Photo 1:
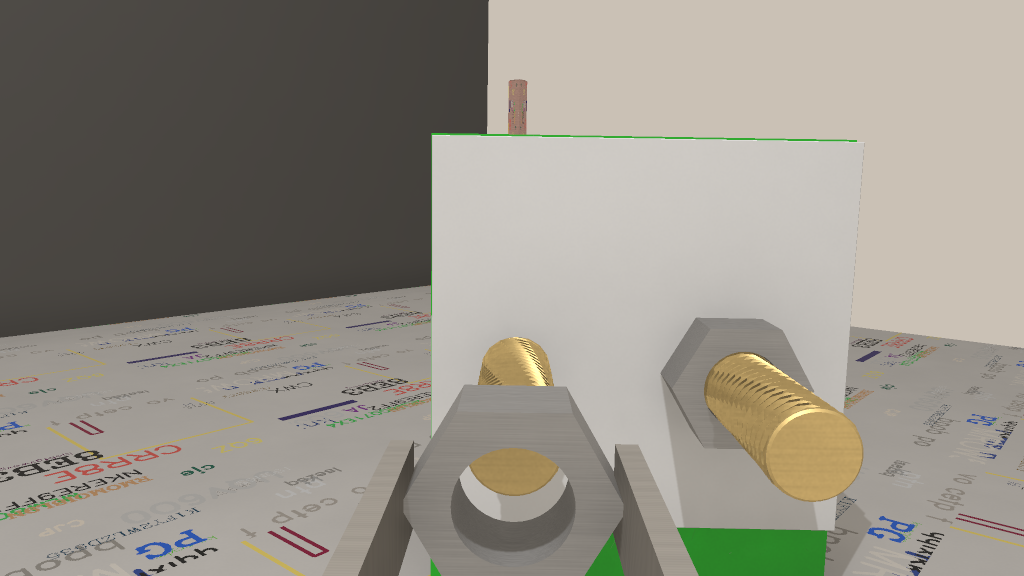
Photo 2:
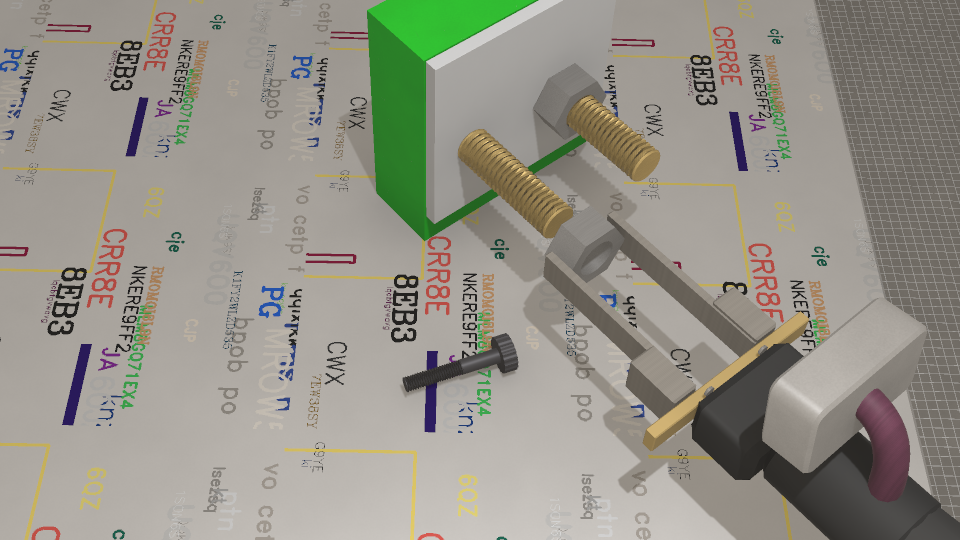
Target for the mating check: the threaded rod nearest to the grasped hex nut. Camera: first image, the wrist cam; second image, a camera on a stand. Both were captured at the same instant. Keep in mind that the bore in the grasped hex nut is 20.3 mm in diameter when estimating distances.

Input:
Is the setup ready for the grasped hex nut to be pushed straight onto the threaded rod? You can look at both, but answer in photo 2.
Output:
Yes. It's lined up and straight, so guide it straight on.
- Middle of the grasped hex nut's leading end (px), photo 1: (513, 469)
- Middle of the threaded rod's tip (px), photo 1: (514, 450)
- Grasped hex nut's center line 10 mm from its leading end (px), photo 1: (513, 491)
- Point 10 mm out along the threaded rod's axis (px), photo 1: (513, 469)
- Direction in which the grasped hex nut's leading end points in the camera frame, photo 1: [0.01, -0.13, 0.99]
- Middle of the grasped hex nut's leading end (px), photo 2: (572, 236)
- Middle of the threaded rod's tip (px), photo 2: (559, 223)
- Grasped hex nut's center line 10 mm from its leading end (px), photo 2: (586, 249)
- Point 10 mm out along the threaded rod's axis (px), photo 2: (573, 236)
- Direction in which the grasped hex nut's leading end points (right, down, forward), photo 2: [-0.64, -0.62, 0.45]
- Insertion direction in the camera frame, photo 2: [-0.64, -0.63, 0.45]
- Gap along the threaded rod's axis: 9.7 mm
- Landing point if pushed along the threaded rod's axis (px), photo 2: (559, 223)
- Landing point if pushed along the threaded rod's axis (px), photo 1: (514, 451)
